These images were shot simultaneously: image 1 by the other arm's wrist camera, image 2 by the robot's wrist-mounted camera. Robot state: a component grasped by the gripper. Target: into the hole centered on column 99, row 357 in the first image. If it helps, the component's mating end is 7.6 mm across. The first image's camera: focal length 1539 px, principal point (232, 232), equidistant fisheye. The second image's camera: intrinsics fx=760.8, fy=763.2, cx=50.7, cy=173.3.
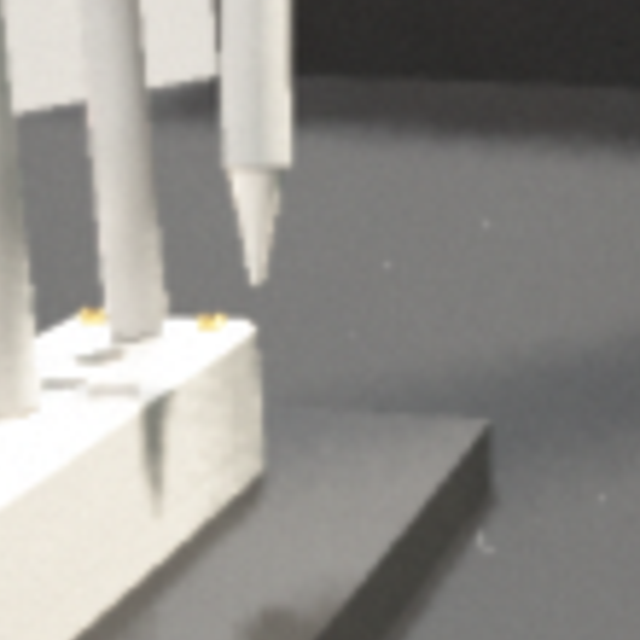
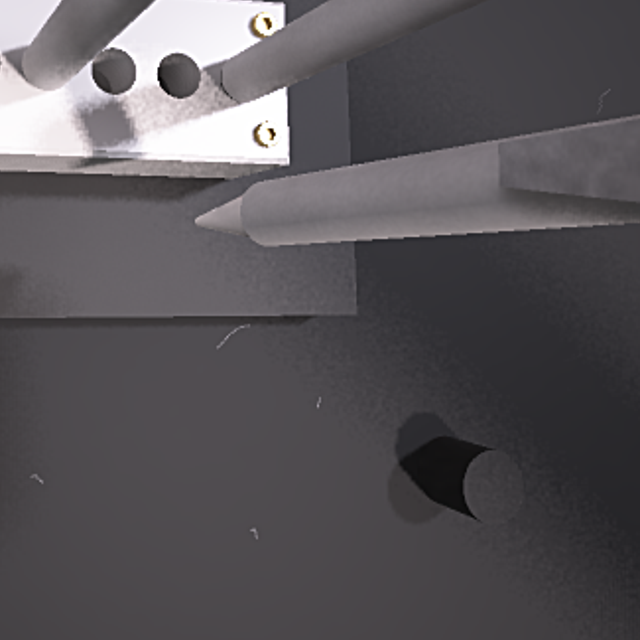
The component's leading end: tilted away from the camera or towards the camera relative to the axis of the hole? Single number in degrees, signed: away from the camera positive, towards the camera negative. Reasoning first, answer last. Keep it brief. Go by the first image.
If it were straight, the component would be seen about 76° from end-on
It's seen about 87° from end-on
Its back end leans 87 - 76 = 11° away from the camera, so its leading end points towards the camera
Answer: -11
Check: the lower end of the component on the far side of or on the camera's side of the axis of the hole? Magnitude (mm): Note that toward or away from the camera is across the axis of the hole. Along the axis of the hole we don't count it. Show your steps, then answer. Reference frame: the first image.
The first image: leading end at (257, 283), hole at (99, 357)
The second image: leading end at (198, 221), hole at (179, 75)
Let g be the gap along the axis, d the offset away from the first image's camera, and s the offset to the right in the first image
s ≈ 24.2 mm
In the first image it looks 8.2 mm out along the axis: 0.96 g + 0.28 d - 0.01 s = 8.2
In the second image it looks -9.7 mm out along the axis: 0.45 g + 0.89 d - 0.08 s = -9.7
Solving: g = 13.3 mm, d = -15.4 mm
Answer: Camera's side, 15.4 mm
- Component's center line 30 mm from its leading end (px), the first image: (255, 72)
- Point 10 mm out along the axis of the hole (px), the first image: (93, 294)
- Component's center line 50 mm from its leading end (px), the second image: (472, 189)
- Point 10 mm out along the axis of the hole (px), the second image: (201, 61)
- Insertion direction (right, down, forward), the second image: [-0.23, 0.12, 0.97]
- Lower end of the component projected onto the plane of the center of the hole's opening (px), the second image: (168, 225)
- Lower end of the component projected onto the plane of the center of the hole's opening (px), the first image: (263, 373)
